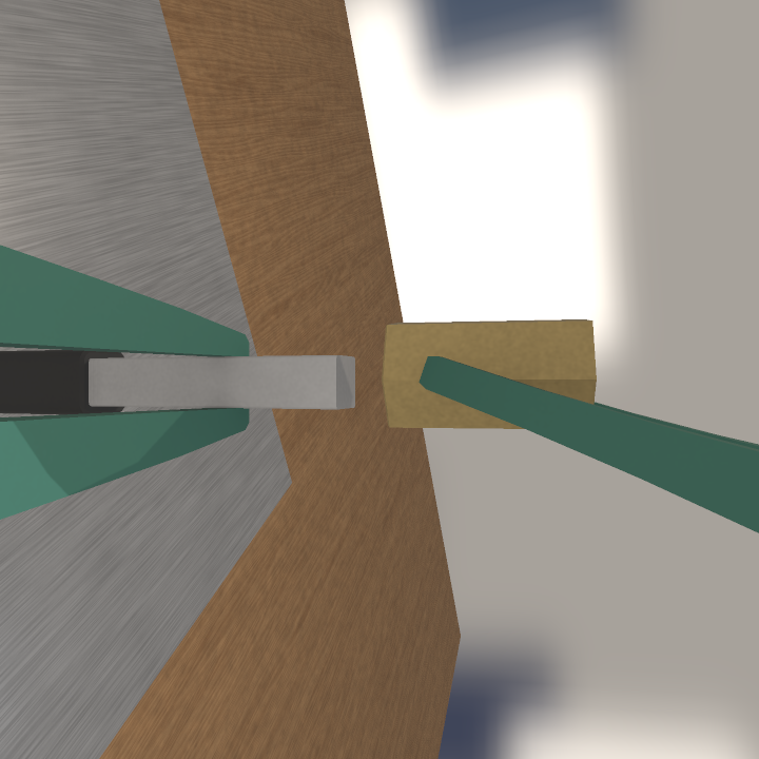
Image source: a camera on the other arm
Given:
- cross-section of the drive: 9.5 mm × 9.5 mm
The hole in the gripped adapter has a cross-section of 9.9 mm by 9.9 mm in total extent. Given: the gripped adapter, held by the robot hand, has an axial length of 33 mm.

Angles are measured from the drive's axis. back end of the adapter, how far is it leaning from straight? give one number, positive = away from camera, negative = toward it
+7°
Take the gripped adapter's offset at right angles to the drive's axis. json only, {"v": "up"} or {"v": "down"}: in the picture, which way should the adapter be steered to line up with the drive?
{"v": "down"}
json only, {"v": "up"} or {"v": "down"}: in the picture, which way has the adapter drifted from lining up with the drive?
{"v": "up"}
